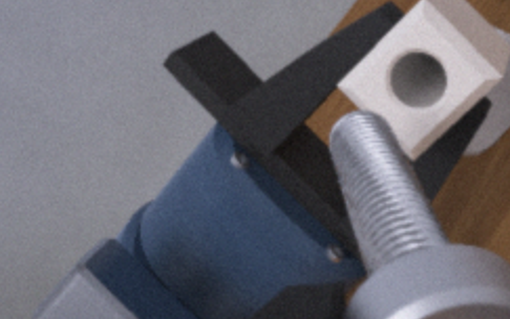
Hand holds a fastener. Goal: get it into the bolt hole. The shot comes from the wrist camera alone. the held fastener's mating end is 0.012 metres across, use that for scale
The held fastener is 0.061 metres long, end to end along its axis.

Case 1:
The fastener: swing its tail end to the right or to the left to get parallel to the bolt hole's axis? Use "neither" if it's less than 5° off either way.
left
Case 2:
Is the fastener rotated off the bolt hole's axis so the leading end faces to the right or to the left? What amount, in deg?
left, 23°
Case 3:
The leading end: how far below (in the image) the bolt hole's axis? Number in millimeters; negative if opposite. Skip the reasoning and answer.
+4
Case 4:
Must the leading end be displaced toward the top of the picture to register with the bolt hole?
yes
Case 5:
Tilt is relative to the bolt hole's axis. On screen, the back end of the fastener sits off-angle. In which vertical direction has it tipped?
Down
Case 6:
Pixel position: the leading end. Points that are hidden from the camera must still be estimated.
(360, 139)
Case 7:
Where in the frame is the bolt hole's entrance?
(417, 81)
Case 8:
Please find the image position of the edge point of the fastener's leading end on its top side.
(360, 109)
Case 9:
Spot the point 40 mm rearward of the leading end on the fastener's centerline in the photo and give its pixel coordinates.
(412, 267)
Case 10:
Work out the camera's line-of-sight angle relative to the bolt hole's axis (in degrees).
16°
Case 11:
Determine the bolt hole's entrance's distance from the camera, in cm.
15.5 cm
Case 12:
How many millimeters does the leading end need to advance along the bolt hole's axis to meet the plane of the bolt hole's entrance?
28 mm
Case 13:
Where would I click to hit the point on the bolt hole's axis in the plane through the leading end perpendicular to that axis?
(390, 117)
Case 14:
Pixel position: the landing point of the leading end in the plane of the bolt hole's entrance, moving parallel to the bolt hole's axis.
(392, 100)
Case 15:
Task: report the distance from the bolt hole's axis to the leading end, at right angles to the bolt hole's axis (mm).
7 mm
